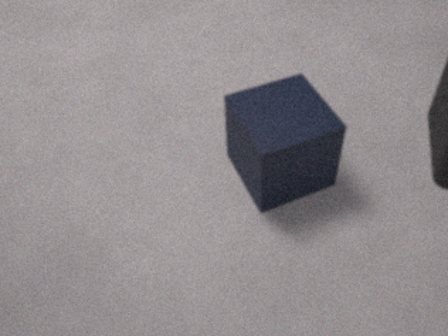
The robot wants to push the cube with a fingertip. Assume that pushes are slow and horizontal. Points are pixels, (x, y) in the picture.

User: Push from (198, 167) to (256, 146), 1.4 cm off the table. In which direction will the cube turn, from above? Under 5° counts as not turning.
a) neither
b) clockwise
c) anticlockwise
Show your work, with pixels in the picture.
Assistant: In the picture, it goes mostly right.
The center of mass is at (281, 141). Projected to the push's height, it's at (280, 157).
The push's line passes above the center of mass.
Pushing right, above the center of mass, turns it clockwise.
Answer: b
